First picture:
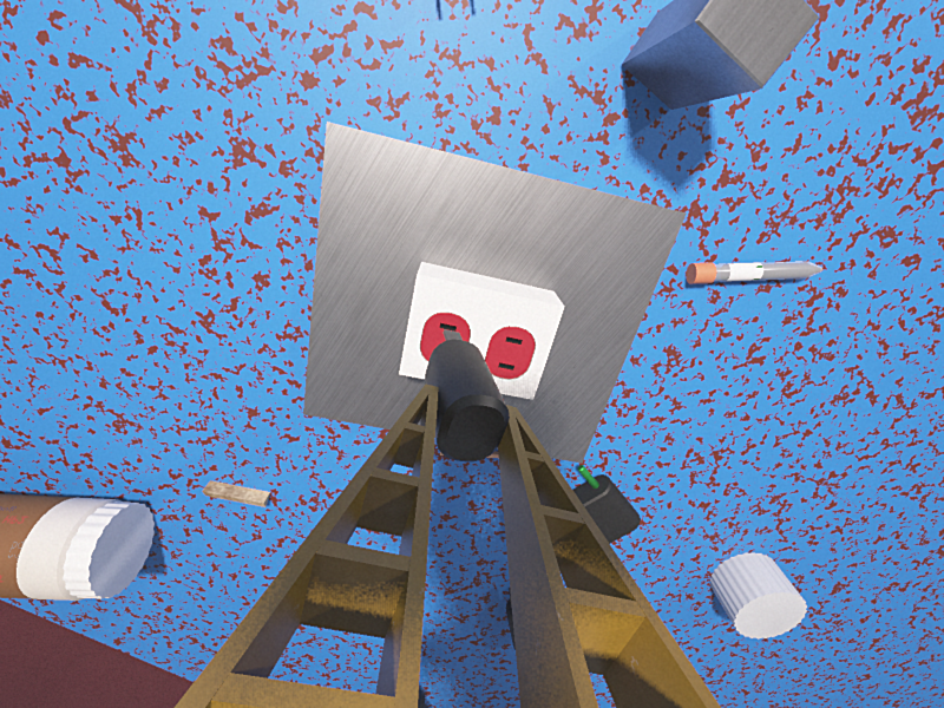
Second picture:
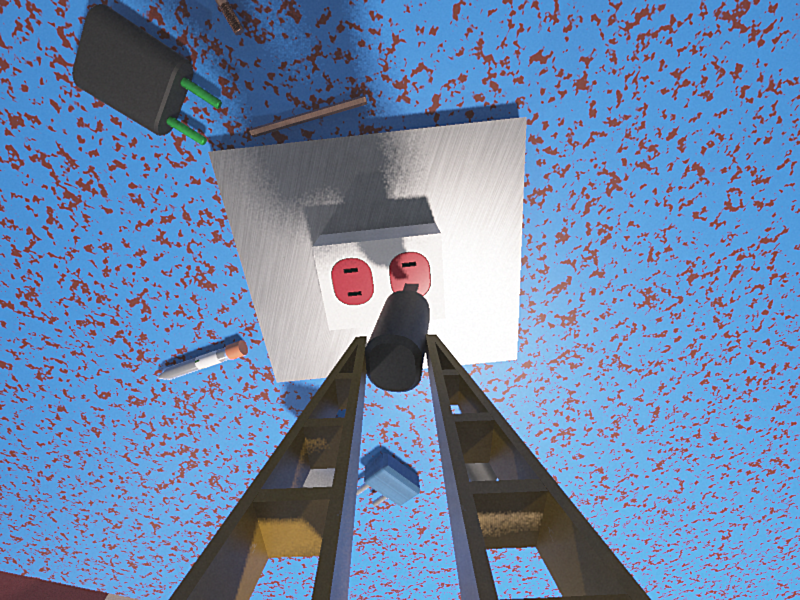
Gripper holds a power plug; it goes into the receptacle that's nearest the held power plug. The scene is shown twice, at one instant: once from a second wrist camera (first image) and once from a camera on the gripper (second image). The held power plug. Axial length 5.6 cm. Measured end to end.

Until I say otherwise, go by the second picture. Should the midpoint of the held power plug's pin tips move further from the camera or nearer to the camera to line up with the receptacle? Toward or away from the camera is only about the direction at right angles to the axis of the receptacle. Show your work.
The second picture: tip at [412, 297], receptacle at [410, 276]
The first picture: tip at [446, 346], receptacle at [445, 340]
Let g be the gap along the axis, d the offset away from the second picture's camera, and s the offset to the right in the second picture
s ≈ -0.4 mm
In the second picture it looks 9.7 mm out along the axis: 0.36 g + 0.93 d = 9.7
In the first picture it looks 2.3 mm out along the axis: 0.39 g - 0.92 d - 0.08 s = 2.3
Solving: g = 15.9 mm, d = 4.3 mm
So: nearer

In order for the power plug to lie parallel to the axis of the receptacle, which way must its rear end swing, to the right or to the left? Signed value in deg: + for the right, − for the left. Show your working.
Tip at [412, 297]
50 mm back along its center line: [395, 357]
If it were straight, that would be at [420, 357]
The difference has a component of 24.9 px to the left
At about 2.92 px/mm, that's 24.9 / 2.92 = 8.5 mm
Its rear end leans asin(8.5 / 50) = 10° that way, so its tip points to the right
So: 10

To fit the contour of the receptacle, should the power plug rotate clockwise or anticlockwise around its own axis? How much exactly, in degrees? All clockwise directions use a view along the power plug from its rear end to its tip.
anticlockwise, 4°
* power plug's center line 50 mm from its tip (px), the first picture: [470, 421]
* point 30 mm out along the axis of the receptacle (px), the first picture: [442, 372]
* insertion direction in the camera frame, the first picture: [-0.03, -0.42, 0.91]
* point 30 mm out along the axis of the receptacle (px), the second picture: [413, 301]
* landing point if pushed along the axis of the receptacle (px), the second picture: [410, 284]
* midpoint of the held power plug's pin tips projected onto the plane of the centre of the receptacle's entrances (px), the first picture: [447, 331]

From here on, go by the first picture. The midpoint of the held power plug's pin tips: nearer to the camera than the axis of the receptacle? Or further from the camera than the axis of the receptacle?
nearer
